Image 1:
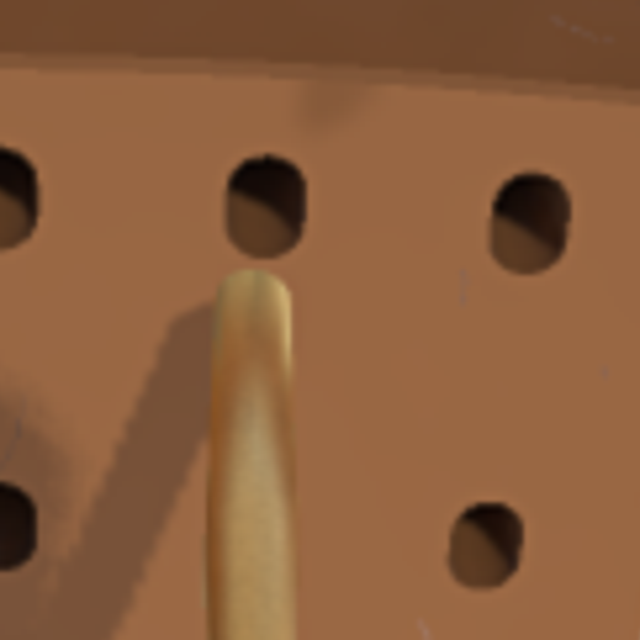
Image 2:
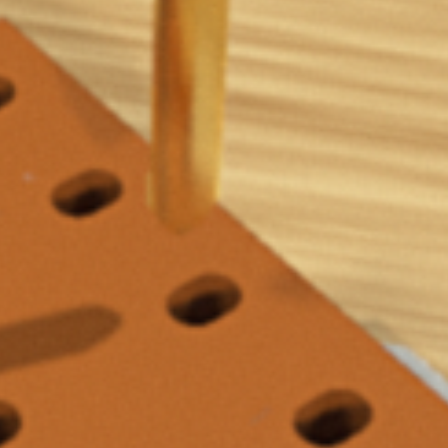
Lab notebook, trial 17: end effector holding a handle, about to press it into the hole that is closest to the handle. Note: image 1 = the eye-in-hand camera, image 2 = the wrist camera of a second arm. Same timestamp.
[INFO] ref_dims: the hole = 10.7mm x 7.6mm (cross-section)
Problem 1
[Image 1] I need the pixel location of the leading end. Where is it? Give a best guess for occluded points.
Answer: (251, 301)
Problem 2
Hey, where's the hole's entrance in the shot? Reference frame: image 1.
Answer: (265, 207)
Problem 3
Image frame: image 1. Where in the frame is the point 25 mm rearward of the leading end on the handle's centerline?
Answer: (251, 431)
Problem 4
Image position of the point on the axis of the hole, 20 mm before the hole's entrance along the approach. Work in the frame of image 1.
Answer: (273, 291)
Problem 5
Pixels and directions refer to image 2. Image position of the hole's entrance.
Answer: (203, 299)
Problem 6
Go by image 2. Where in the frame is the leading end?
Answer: (183, 220)
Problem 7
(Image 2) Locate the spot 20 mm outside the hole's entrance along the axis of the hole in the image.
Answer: (212, 190)
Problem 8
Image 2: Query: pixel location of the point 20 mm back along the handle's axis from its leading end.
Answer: (188, 99)
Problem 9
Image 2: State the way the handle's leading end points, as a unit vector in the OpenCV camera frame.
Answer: [0.03, 0.70, 0.71]
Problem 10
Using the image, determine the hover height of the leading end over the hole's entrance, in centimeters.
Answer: 1.5
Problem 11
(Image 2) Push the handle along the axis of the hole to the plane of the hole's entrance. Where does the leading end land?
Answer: (178, 303)
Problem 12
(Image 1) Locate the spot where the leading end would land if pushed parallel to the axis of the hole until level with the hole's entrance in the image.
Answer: (247, 236)
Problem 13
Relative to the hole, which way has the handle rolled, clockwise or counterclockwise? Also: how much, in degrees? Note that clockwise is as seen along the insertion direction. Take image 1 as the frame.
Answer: 2.1 degrees counterclockwise
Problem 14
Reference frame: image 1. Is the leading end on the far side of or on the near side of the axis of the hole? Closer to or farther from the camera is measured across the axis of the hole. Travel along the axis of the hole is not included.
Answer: far side
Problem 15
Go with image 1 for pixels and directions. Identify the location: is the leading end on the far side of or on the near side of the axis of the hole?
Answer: far side
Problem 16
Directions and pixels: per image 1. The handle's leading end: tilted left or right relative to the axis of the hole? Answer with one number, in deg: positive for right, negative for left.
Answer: 1.5
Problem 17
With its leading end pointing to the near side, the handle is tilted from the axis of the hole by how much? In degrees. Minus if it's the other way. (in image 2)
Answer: 1.0
